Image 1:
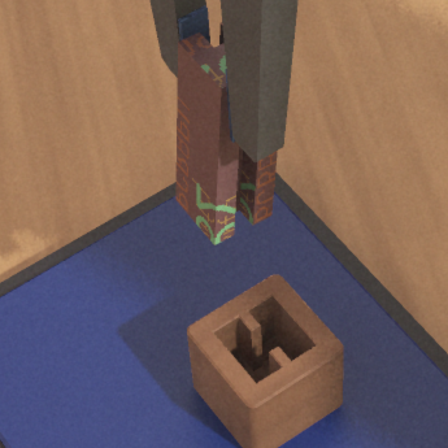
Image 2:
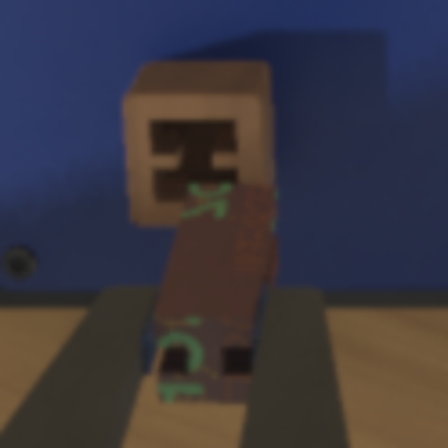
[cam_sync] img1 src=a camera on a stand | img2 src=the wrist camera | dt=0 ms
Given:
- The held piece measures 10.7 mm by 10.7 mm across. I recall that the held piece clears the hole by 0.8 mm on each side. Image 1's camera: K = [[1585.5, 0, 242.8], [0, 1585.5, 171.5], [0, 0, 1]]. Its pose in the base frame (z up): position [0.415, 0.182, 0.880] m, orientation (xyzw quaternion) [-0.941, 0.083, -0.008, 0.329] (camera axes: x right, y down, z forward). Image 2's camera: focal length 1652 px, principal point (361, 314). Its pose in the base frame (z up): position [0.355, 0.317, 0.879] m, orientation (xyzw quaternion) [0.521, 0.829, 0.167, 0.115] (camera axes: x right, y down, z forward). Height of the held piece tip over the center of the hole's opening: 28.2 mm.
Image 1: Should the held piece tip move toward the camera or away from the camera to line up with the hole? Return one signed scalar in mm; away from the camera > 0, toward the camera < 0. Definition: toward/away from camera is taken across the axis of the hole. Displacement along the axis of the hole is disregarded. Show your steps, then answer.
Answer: Image 1: tip at (223, 207), hole at (264, 338)
Image 2: tip at (234, 223), hole at (195, 161)
Let g be the gap along the axis, d the offset away from image 1's camera, and s the offset to the right in image 1
s ≈ -5.2 mm
In image 1 it looks 20.4 mm out along the axis: 0.54 g + 0.84 d + 0.02 s = 20.4
In image 2 it looks 7.2 mm across the axis (right is positive): 0.98 d - 0.2 s = 7.2
Solving: g = 28.2 mm, d = 6.3 mm
=> -6.3
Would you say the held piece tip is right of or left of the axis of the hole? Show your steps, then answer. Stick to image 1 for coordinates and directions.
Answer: Tip at (223, 207), hole at (264, 338)
Gap along the axis ≈ 28.2 mm
Pushed straight in, it lands at (231, 308)
Its miss has a component of 30.8 px left
Scale that way ≈ 5.96 px/mm
Offset = 30.8 / 5.96 = 5.2 mm
=> Left
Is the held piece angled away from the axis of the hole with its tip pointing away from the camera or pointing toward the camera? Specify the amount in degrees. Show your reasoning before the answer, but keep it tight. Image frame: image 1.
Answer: If it were straight, the held piece would be seen about 37° from end-on
It's seen about 40° from end-on
Its tail end leans 40 - 37 = 3° away from the camera, so its tip points toward the camera
=> 3° toward
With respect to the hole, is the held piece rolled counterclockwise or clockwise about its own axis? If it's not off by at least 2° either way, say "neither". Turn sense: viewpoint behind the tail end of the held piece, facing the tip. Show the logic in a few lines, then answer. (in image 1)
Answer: Across its tip, its midline runs from (194, 222) to (252, 193)
Matched to the hole, that would run from (195, 222) to (251, 193)
So it's rolled about 1° clockwise
=> neither
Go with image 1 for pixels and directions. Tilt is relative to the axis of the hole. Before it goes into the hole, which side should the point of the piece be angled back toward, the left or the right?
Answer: It should be angled back toward the right.
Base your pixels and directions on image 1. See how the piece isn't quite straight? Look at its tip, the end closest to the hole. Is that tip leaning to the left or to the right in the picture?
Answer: Left
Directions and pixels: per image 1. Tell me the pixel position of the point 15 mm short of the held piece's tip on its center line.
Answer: (226, 142)
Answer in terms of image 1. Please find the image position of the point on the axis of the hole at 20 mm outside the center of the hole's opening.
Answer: (261, 269)
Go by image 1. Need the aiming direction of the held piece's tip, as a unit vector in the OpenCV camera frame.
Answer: [-0.04, 0.66, 0.75]
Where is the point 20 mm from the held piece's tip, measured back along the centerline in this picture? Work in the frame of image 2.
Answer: (218, 298)
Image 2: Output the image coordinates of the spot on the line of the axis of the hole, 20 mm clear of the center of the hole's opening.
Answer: (178, 209)
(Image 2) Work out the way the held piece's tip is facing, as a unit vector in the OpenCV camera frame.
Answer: [0.02, -0.48, 0.88]
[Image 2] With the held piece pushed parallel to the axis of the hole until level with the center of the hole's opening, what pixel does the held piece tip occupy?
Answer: (251, 154)
